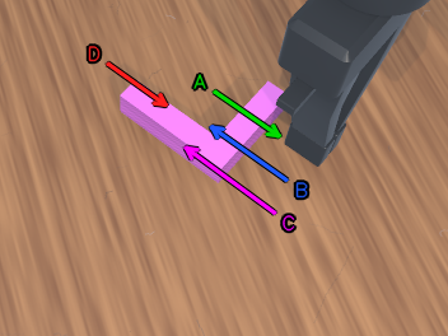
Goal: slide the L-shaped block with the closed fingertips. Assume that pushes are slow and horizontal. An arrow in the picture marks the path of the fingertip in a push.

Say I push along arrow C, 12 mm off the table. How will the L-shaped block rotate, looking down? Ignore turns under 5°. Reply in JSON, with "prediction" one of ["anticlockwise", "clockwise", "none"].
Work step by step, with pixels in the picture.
The push goes from (274, 212) to (186, 148).
In the picture, it goes mostly left.
The center of mass is at (206, 127).
The push's line passes below the center of mass.
Pushing left, below the center of mass, turns it clockwise.
Answer: {"prediction": "clockwise"}
